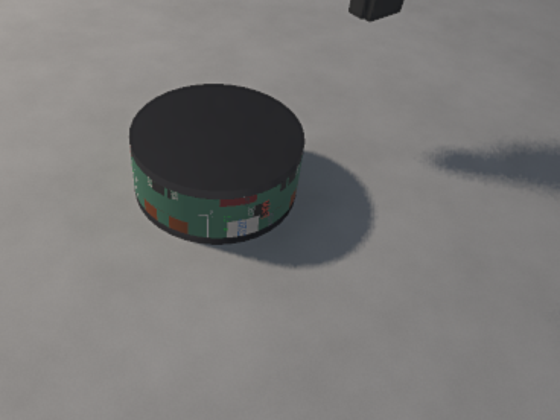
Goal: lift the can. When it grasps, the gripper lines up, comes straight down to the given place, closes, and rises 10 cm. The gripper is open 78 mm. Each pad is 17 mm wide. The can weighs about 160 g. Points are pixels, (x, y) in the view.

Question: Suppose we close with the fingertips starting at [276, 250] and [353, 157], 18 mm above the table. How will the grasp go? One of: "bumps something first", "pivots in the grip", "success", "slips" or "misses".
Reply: misses
